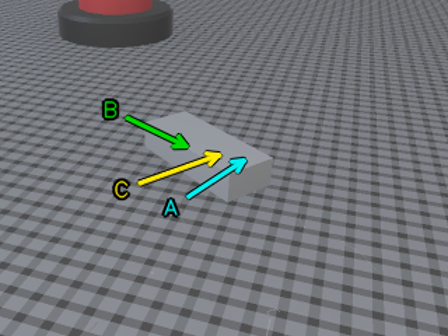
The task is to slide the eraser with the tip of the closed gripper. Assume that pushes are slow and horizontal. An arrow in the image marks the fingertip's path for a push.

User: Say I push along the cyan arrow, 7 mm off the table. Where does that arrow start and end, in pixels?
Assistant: From (188, 196) to (244, 160)

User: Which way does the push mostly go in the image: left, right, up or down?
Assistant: right

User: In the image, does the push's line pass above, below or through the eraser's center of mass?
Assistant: Below it

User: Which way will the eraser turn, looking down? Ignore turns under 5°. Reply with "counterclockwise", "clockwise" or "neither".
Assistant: counterclockwise
